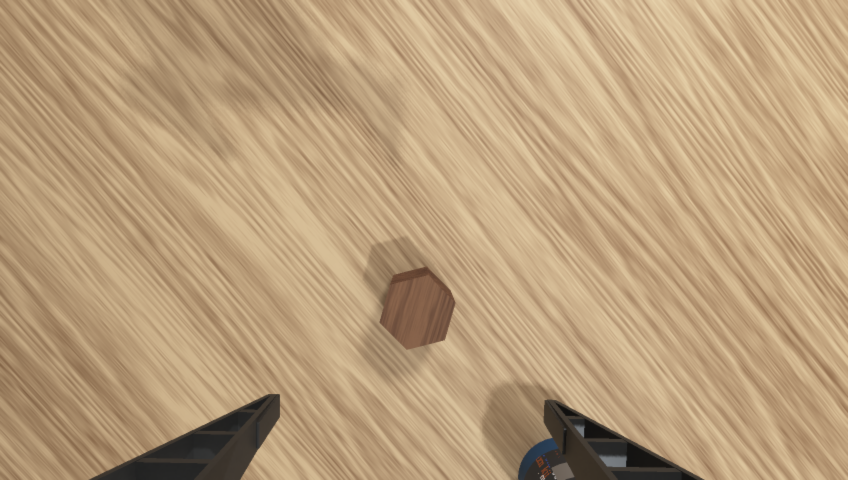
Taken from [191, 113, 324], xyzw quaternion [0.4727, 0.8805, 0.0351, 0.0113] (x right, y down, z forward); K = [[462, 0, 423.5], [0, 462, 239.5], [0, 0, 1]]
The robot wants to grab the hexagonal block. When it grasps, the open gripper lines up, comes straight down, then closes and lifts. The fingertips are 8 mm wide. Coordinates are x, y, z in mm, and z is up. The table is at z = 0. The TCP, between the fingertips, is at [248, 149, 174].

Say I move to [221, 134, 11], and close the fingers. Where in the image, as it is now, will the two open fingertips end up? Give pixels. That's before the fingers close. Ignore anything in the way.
[354, 258] and [483, 261]

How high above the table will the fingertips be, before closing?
11 mm

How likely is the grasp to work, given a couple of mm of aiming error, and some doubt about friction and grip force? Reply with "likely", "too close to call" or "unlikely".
unlikely

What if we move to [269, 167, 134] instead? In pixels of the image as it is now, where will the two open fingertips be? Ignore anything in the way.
[318, 429] and [525, 433]

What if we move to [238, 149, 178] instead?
[293, 385] and [564, 390]

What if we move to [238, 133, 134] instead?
[289, 325] and [500, 330]

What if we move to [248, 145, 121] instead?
[308, 350] and [505, 354]

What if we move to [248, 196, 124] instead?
[404, 414] and [600, 418]

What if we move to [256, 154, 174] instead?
[281, 435] and [543, 440]

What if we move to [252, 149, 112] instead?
[314, 355] and [502, 360]
